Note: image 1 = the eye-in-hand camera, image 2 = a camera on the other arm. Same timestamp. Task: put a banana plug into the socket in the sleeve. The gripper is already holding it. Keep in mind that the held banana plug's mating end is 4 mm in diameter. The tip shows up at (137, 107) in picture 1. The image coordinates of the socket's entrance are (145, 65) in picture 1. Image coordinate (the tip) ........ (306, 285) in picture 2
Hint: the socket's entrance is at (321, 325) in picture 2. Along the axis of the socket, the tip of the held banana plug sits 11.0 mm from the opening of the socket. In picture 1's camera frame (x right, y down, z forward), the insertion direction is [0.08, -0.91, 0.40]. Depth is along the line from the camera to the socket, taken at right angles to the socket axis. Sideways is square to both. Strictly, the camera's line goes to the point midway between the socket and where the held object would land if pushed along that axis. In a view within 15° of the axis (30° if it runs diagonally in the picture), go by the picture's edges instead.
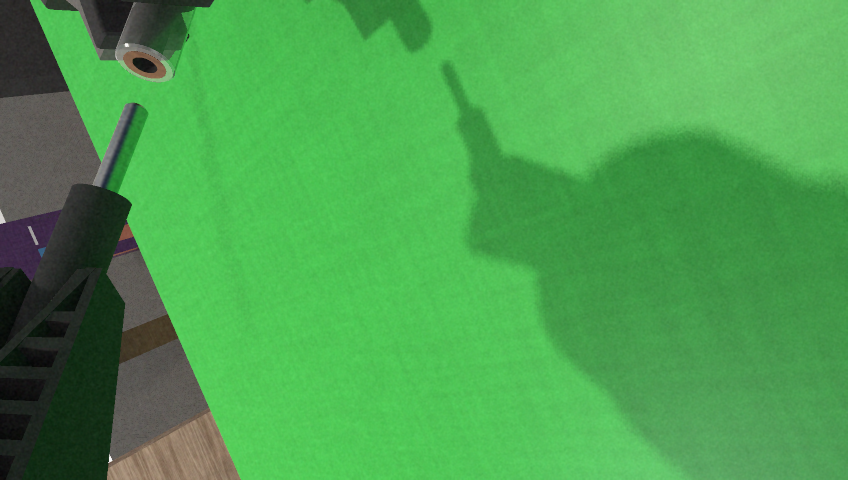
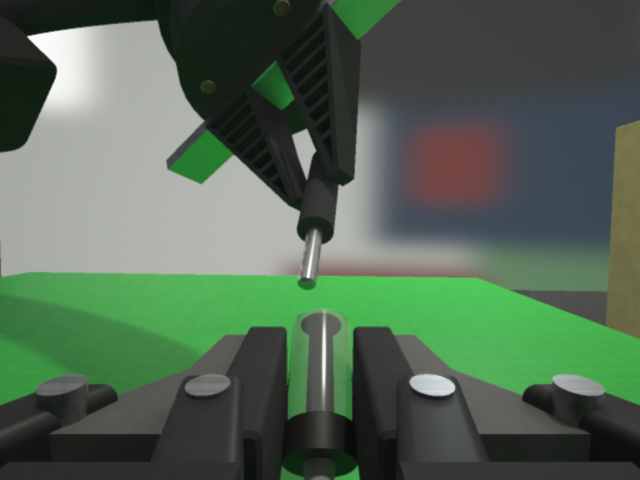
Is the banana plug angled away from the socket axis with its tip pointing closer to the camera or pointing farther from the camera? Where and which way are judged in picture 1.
closer

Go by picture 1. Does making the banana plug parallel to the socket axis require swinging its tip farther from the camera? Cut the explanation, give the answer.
yes

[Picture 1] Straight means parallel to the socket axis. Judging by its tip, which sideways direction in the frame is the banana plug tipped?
Right

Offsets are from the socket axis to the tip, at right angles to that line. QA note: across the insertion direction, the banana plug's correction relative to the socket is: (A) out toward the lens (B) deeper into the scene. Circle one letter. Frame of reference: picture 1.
B

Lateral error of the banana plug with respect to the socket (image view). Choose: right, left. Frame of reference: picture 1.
Right

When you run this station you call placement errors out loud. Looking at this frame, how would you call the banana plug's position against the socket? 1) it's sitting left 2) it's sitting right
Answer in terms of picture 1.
2
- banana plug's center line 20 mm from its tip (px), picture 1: (98, 207)
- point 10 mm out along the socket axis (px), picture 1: (129, 107)
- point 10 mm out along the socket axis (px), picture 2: (321, 286)
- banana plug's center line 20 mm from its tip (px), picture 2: (316, 226)
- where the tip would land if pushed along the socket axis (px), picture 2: (304, 328)
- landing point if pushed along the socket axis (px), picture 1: (154, 59)

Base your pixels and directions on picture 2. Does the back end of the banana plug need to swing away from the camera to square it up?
Yes

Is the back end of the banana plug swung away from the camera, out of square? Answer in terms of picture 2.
No
